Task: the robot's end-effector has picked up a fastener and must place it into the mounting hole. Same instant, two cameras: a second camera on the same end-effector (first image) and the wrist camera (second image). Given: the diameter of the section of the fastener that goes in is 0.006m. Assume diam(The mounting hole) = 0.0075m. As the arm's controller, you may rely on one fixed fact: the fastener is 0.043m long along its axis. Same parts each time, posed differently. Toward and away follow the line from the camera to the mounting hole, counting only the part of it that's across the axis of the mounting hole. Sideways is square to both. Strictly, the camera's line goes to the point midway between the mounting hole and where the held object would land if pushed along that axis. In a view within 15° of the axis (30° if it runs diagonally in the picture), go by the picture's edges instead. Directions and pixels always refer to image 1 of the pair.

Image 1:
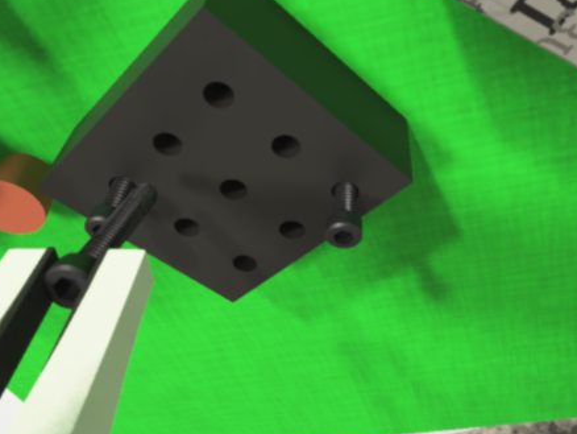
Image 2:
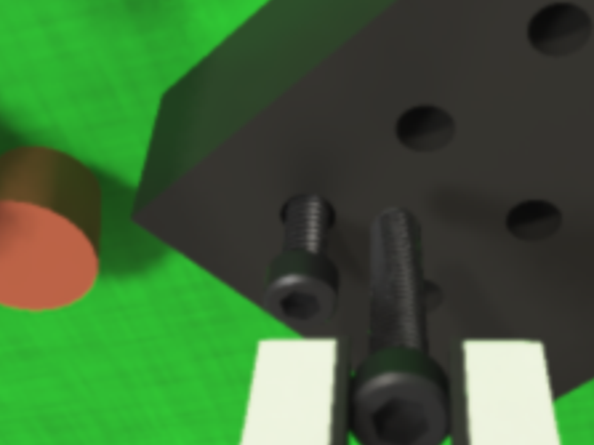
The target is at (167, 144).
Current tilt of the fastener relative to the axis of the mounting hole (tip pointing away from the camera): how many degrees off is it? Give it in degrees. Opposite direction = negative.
17

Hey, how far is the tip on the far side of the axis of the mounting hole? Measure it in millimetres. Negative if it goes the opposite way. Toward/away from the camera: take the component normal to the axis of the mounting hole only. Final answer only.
7.3

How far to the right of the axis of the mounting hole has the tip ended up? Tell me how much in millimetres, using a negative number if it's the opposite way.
-0.2
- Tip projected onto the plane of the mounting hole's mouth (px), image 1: (159, 163)

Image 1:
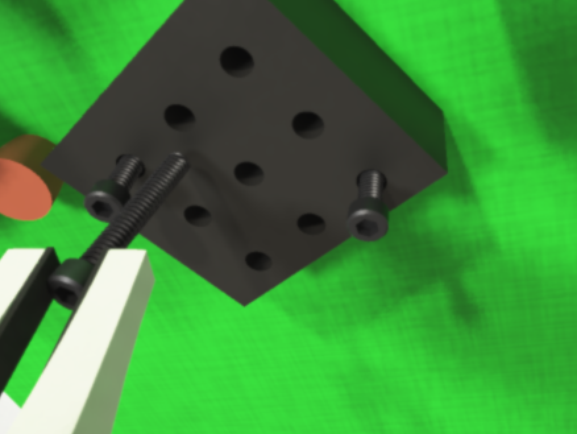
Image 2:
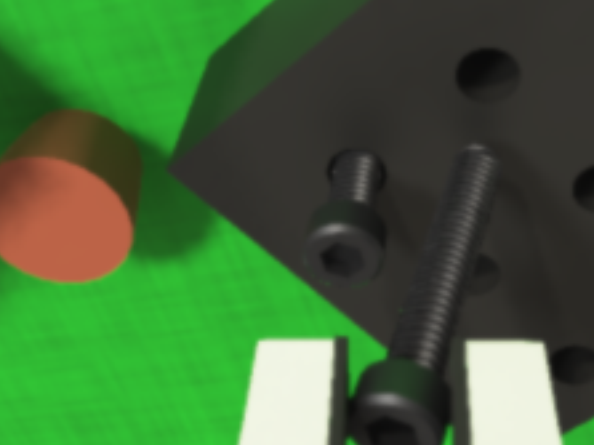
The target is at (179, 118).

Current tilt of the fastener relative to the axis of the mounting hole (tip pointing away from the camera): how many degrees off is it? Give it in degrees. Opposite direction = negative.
-5

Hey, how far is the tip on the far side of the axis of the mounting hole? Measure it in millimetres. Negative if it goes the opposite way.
8.3

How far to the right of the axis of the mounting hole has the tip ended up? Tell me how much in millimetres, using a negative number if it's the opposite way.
4.8
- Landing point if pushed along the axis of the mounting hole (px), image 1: (184, 152)
